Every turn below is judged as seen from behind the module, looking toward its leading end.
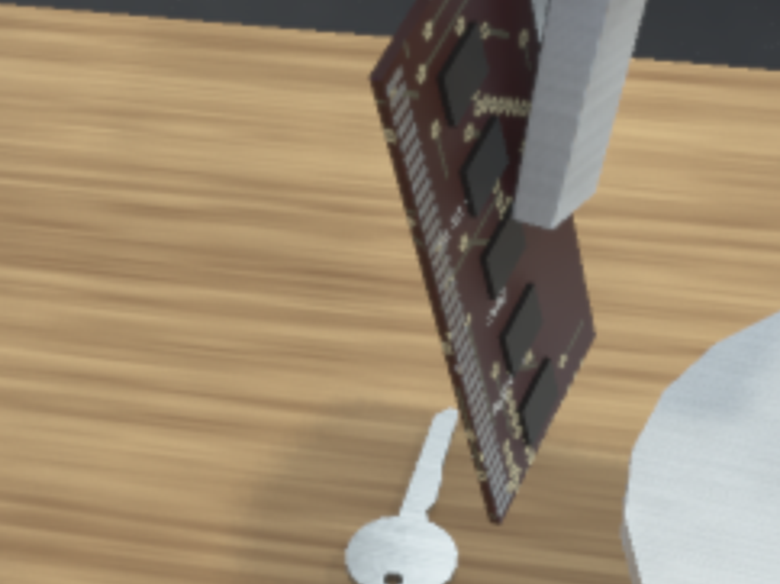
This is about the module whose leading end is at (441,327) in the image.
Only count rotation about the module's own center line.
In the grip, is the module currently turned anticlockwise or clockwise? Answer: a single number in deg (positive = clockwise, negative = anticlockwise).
8
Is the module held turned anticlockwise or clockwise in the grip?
Clockwise
